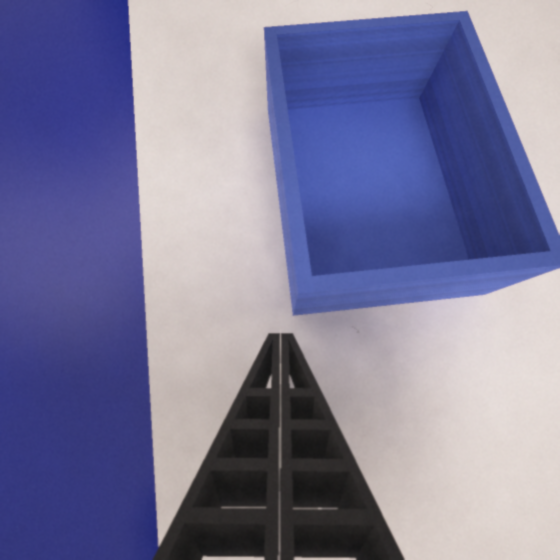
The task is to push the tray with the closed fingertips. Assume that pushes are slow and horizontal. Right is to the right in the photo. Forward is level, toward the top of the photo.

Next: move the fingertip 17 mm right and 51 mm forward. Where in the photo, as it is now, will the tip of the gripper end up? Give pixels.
(326, 201)

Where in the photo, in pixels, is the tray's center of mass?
(374, 173)

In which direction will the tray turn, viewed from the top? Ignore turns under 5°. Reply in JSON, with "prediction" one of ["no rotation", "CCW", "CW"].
{"prediction": "CW"}
